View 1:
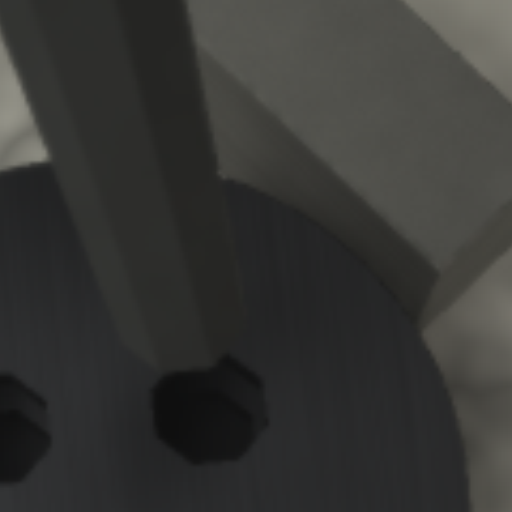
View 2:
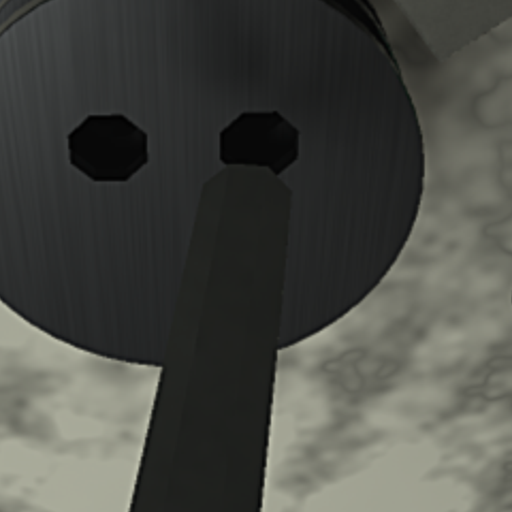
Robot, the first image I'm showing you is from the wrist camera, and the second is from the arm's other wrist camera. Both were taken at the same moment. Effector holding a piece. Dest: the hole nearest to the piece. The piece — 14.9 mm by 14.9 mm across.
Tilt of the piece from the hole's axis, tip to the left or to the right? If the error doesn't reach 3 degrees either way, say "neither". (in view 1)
right
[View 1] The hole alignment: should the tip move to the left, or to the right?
right
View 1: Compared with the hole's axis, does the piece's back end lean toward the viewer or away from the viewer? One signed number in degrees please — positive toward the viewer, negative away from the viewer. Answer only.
-1.4
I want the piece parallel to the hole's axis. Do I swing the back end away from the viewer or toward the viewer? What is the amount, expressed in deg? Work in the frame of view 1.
1.4 degrees toward
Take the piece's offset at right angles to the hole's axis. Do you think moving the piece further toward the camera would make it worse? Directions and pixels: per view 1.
No
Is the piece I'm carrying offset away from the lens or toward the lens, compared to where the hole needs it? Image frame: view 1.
It's offset away from the lens.
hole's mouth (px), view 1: (209, 407)
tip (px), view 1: (182, 311)
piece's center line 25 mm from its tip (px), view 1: (155, 220)
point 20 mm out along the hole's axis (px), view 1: (216, 359)
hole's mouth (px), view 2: (259, 145)
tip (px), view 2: (246, 203)
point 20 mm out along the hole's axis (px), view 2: (266, 206)
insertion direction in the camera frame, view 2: [0.00, -0.62, 0.78]
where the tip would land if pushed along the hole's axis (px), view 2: (239, 125)
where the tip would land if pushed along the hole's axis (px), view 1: (176, 377)
